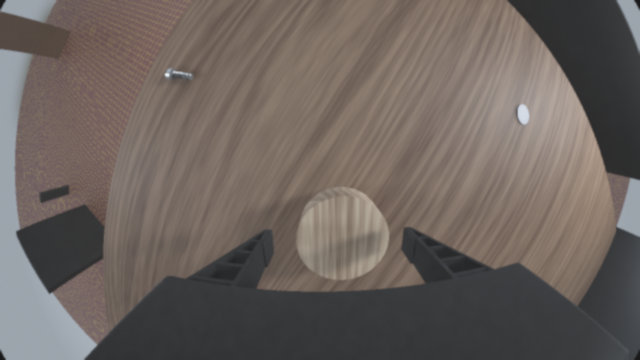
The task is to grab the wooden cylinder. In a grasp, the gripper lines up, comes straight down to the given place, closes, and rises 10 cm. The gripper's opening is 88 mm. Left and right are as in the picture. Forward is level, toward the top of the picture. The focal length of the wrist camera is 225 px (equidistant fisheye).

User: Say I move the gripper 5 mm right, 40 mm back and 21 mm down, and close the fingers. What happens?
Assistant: It slips out as the fingers close.

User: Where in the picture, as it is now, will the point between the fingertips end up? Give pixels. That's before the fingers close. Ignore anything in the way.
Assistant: (342, 273)

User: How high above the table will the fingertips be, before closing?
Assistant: 21 mm

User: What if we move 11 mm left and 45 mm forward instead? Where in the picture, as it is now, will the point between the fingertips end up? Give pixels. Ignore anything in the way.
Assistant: (322, 173)

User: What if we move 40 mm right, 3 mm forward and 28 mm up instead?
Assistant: (411, 255)
